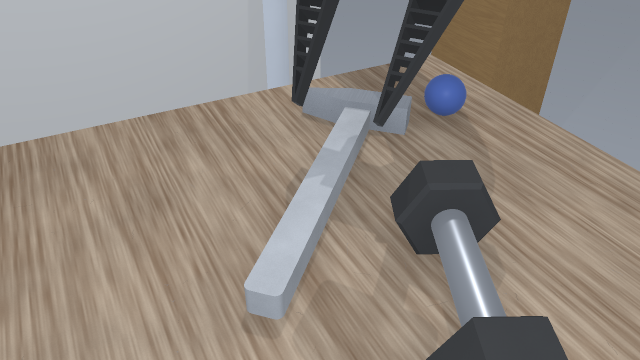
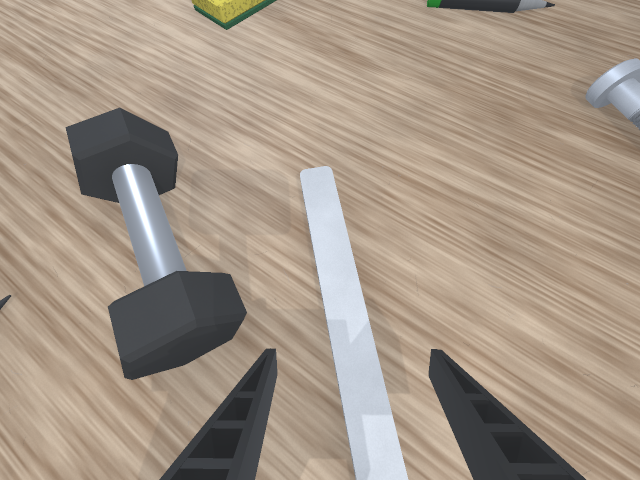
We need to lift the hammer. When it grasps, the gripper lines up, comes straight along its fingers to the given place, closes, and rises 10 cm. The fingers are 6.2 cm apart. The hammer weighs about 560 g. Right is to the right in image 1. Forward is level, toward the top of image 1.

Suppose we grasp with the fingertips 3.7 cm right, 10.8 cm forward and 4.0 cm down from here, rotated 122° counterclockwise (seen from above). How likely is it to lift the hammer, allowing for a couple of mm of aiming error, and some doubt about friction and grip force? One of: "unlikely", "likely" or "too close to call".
unlikely
